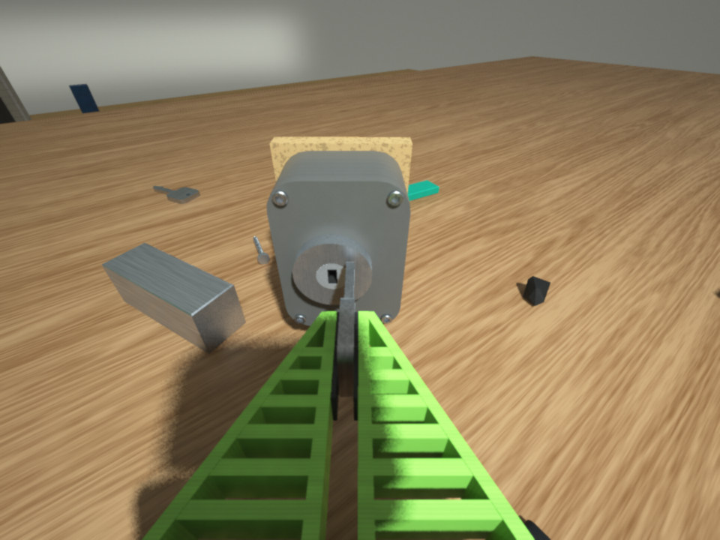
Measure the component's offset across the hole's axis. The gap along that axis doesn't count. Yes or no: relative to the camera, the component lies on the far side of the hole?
No
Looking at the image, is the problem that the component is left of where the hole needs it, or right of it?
It's right of it.
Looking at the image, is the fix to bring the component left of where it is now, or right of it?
The fix is to bring it left.
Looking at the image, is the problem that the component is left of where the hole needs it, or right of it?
It's right of it.
